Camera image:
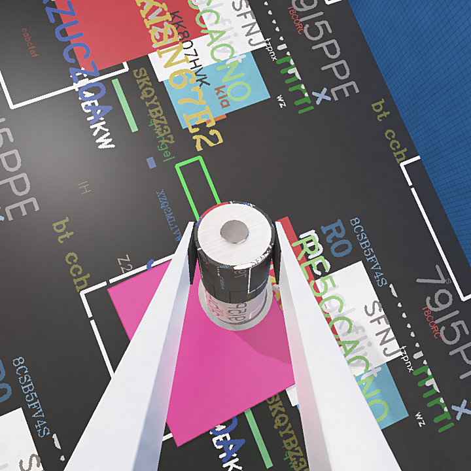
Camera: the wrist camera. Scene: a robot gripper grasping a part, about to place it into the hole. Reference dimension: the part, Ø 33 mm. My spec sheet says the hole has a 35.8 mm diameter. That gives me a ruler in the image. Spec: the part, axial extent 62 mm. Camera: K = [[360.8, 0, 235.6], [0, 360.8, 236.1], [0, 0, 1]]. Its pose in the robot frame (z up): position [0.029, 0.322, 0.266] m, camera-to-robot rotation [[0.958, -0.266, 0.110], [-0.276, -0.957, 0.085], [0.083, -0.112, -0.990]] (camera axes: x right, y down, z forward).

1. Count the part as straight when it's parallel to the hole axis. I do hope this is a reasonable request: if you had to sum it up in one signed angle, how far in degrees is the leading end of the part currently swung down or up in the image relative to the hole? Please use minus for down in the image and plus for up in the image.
-26°
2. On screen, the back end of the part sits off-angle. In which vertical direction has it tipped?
Up
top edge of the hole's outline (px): (236,262)
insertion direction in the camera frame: [-0.08, 0.11, 0.99]
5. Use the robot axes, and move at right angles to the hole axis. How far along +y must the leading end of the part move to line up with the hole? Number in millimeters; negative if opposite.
-1.0
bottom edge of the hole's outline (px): (236,324)
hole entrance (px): (236,293)
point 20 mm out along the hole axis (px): (240,295)
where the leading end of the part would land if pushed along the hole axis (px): (233,292)
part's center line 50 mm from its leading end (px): (234,246)
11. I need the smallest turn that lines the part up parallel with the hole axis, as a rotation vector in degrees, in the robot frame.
[26, -3, 0]
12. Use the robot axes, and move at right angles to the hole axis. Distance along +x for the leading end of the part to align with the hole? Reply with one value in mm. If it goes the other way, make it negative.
+2.0
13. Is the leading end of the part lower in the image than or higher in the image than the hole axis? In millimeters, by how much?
higher, 0.5 mm
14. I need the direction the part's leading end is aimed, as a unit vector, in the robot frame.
[-0.05, -0.44, -0.90]
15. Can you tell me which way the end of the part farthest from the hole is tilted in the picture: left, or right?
Left
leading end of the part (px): (234,293)
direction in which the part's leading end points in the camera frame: [0.00, 0.54, 0.84]
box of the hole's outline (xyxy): [206, 262, 267, 324]
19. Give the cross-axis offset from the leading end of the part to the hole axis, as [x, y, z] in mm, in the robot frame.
[2.0, -1.0, 0.0]
